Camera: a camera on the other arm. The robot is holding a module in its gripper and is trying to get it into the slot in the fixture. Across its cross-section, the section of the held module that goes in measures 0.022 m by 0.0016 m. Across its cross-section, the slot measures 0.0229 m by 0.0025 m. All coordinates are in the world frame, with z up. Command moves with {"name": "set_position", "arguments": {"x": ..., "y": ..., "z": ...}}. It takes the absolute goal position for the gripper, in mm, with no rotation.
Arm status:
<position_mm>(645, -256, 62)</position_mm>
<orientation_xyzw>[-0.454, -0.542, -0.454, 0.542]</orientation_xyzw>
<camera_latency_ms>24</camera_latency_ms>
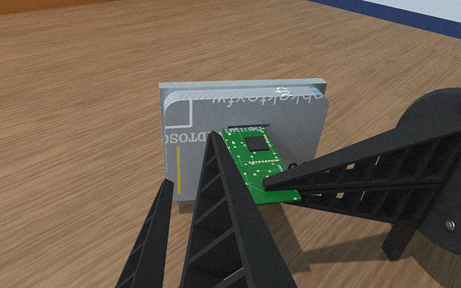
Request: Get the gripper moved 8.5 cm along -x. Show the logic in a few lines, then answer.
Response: Now at (645, -256, 62)
Move by (-85, 0, 0)
x: 645 - 85 = 560
y: -256 + 0 = -256
z: 62 + 0 = 62
Final answer: {"name": "set_position", "arguments": {"x": 560, "y": -256, "z": 62}}
